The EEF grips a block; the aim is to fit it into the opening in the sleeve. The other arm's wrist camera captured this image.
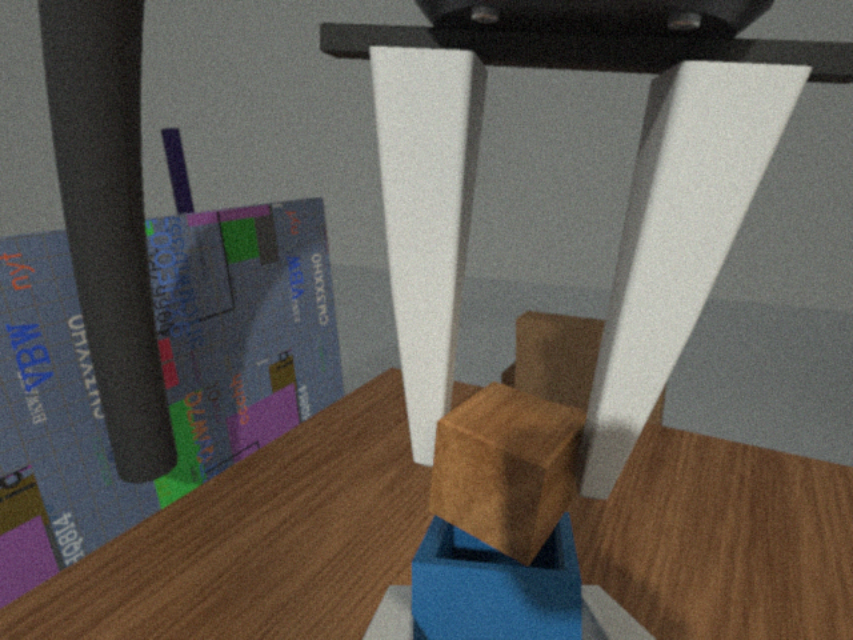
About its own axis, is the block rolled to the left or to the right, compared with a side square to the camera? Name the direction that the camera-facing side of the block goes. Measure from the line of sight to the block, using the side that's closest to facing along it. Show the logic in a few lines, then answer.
Across its leading end, its midline runs from [459, 487] to [548, 532]
Square to the camera, that would run from [452, 497] to [552, 520]
So it's rolled about 22° to the left
=> Left
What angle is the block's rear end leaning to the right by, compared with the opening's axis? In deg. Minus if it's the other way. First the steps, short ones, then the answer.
Leading end at [501, 508]
30 mm back along its center line: [514, 421]
If it were straight, that would be at [501, 408]
The difference has a component of 12.9 px to the right
At about 3.53 px/mm, that's 12.9 / 3.53 = 3.7 mm
Its rear end leans asin(3.7 / 30) = 7° that way, so its leading end points to the left
=> +7
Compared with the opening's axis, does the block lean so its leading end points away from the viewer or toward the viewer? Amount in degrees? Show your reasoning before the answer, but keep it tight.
If it were straight, the block would be seen about 69° from end-on
It's seen about 50° from end-on
Its rear end leans 69 - 50 = 19° toward the viewer, so its leading end points away from the viewer
=> 19° away
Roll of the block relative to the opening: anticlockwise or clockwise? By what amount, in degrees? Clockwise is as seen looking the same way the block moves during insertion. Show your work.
Across its leading end, its midline runs from [459, 487] to [548, 532]
Matched to the opening, that would run from [452, 498] to [552, 519]
So it's rolled about 23° clockwise
=> 23° clockwise
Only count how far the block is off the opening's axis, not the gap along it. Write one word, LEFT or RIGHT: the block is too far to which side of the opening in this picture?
RIGHT
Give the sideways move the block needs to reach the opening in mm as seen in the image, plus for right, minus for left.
-0.7 mm
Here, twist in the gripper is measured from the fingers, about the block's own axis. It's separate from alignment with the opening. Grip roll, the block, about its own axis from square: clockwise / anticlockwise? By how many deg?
23° clockwise
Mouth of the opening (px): [499, 534]
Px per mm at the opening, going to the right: 3.4
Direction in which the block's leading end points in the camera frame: [-0.07, 0.94, 0.34]
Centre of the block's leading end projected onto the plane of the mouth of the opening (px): [501, 533]
